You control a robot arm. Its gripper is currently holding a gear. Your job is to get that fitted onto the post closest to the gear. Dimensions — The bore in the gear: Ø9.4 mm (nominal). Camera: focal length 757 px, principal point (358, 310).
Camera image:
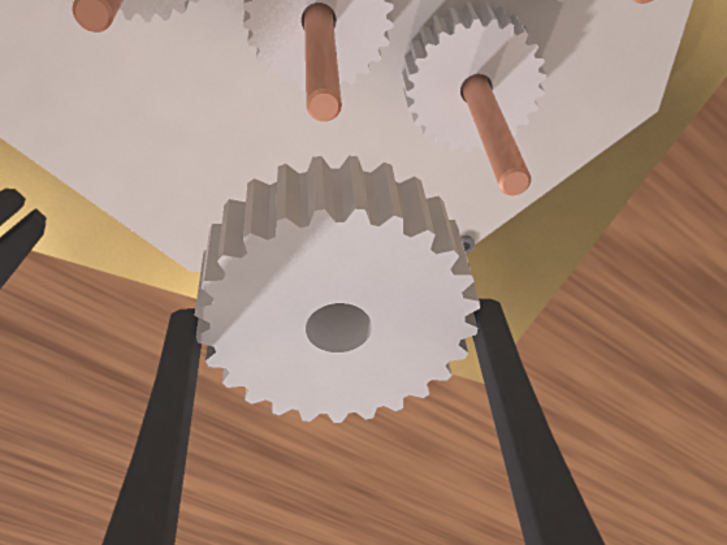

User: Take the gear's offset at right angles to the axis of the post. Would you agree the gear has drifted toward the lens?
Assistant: Yes
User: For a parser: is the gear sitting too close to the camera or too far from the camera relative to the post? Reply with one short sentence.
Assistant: It is too close to the camera.
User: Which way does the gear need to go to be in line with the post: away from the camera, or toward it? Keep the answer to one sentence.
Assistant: It needs to go away from the camera.
